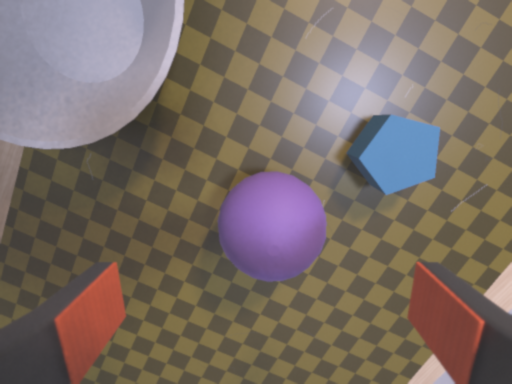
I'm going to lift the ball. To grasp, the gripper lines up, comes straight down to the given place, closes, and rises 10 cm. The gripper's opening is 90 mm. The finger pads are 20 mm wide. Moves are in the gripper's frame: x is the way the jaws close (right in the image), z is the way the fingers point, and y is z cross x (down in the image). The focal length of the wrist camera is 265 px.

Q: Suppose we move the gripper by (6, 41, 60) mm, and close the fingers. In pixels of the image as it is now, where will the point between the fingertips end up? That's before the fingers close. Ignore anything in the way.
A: (274, 287)

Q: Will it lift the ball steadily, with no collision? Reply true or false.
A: false

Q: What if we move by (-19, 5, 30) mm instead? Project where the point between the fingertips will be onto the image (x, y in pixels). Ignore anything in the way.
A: (219, 256)

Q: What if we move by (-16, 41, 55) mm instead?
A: (234, 292)

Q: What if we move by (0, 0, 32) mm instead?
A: (263, 243)

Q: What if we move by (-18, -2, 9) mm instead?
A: (212, 267)
